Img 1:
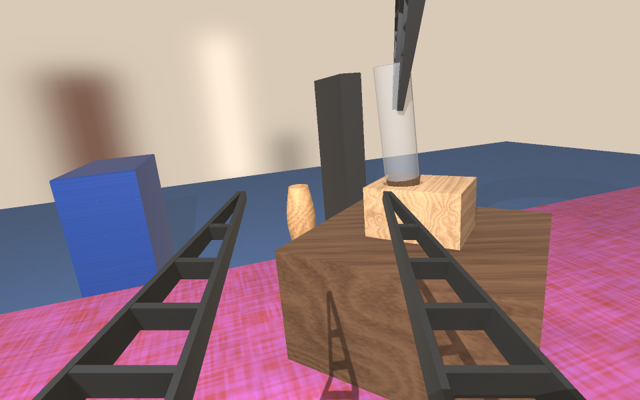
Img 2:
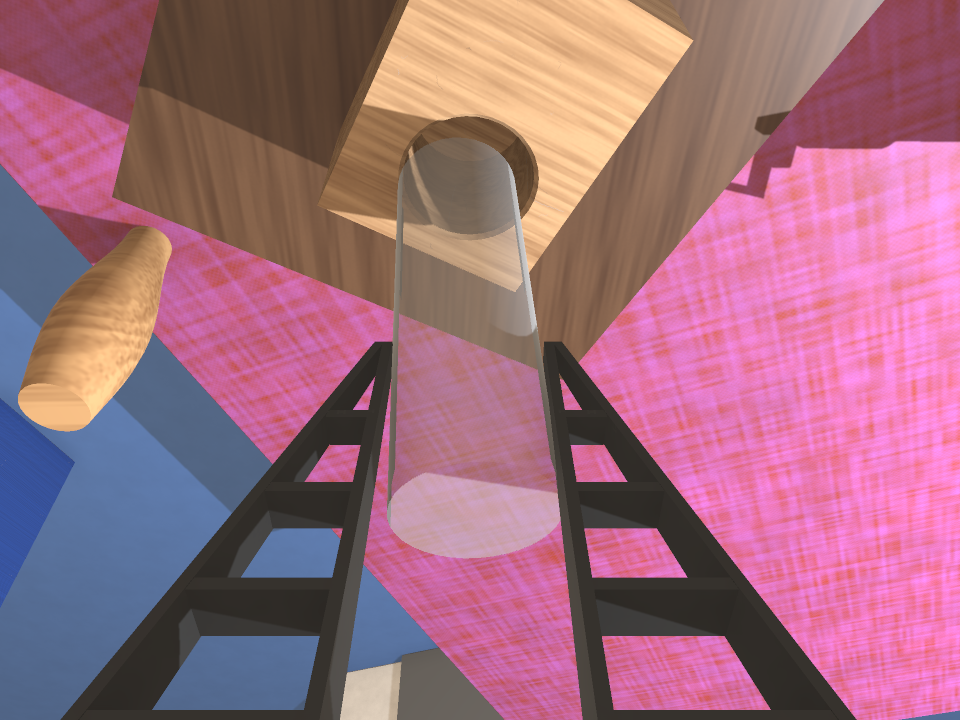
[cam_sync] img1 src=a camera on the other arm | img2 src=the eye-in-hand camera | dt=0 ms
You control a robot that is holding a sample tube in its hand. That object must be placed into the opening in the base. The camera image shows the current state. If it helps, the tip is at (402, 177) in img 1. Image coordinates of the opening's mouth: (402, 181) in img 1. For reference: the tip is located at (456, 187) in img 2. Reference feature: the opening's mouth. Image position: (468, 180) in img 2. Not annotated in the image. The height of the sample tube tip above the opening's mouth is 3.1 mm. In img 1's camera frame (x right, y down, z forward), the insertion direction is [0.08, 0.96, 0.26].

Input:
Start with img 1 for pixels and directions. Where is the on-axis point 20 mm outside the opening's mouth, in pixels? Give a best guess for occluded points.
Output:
(402, 158)

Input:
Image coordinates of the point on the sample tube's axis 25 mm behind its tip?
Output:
(399, 148)

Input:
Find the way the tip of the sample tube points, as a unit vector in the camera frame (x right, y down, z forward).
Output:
[0.16, 0.94, 0.31]

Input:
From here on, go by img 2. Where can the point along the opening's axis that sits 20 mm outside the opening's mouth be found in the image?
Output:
(467, 225)

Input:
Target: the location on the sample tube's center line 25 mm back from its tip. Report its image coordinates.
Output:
(460, 253)

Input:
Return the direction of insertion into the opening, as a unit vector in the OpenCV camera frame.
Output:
[0.00, -0.67, 0.74]

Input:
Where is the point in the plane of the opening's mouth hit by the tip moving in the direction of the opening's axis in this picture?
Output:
(456, 181)

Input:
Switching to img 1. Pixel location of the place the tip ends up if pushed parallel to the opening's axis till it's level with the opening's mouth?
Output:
(402, 181)

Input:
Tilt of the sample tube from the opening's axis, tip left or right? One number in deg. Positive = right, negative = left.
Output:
4.0

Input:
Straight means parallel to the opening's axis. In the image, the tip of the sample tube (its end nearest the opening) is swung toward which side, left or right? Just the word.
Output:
right

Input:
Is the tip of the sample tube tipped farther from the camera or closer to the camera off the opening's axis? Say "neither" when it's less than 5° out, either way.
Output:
neither

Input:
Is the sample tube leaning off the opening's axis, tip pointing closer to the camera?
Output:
No

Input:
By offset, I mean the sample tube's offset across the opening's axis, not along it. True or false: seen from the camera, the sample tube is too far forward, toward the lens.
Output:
False

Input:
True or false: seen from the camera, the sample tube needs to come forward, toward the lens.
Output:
True
